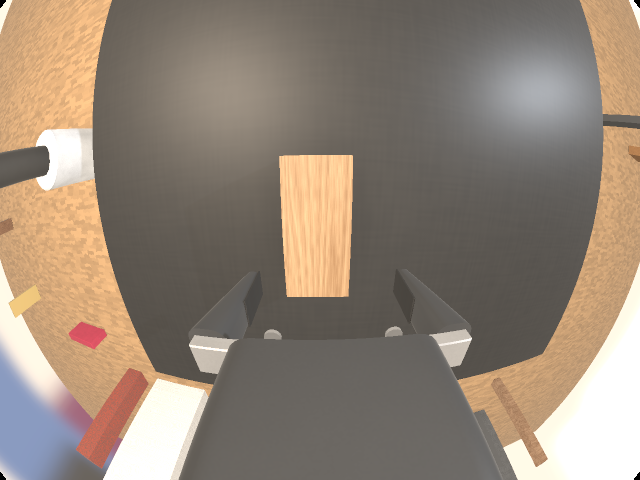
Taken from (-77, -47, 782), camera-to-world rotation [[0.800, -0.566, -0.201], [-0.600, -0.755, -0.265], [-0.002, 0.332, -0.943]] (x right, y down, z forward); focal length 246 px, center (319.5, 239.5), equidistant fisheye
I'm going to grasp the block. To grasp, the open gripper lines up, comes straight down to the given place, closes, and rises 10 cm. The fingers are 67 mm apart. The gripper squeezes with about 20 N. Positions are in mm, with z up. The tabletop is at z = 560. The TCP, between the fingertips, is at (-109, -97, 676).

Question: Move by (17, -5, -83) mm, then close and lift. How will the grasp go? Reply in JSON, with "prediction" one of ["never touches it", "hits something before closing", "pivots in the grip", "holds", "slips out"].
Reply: {"prediction": "hits something before closing"}

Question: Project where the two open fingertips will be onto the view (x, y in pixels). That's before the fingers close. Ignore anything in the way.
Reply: (304, 225) and (386, 224)

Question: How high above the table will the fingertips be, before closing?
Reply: 32 mm

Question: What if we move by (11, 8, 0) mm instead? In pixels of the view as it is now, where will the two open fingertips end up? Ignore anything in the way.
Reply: (265, 259) and (404, 256)

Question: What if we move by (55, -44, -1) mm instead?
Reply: (399, 285) and (498, 276)

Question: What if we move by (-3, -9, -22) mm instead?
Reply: (275, 278) and (387, 276)

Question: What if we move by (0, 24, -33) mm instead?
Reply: (247, 227) and (359, 225)
